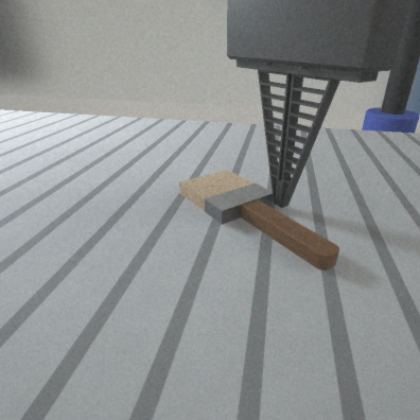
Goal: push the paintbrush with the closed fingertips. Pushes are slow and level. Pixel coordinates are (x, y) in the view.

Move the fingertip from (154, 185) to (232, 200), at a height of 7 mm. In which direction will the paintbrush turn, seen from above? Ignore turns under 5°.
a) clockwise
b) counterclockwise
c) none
a
